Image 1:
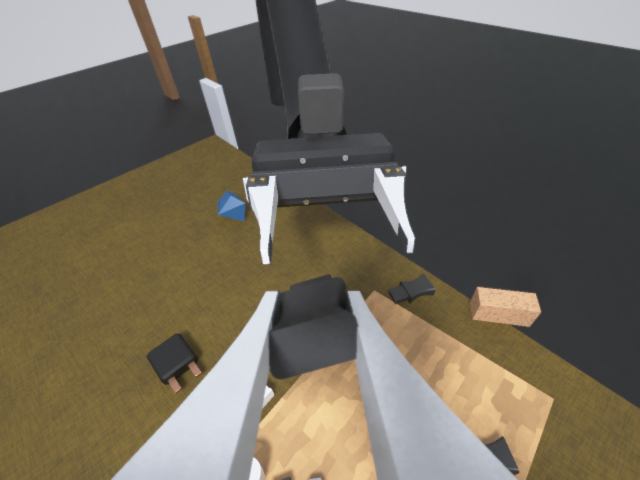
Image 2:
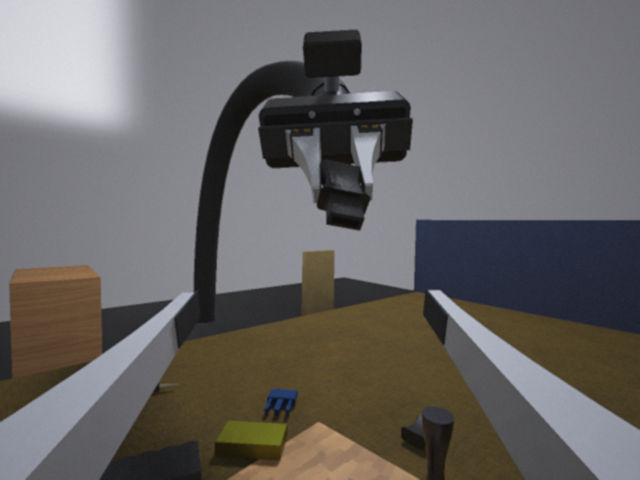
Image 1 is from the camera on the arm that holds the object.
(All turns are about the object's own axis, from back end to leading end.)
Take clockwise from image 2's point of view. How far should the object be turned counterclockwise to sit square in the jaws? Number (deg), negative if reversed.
16.2
